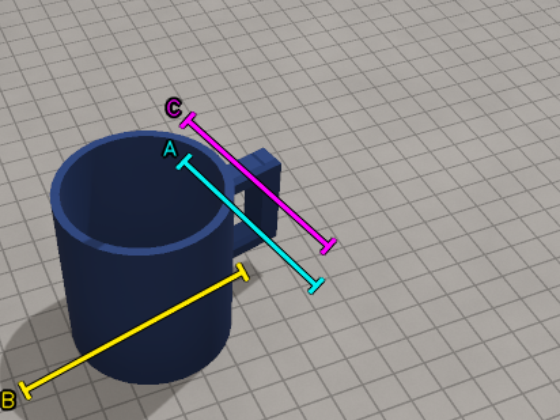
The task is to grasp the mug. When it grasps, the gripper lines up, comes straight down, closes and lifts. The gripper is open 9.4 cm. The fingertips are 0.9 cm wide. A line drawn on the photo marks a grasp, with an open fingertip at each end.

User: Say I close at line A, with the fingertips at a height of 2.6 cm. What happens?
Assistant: It's held firmly, and lifts cleanly.
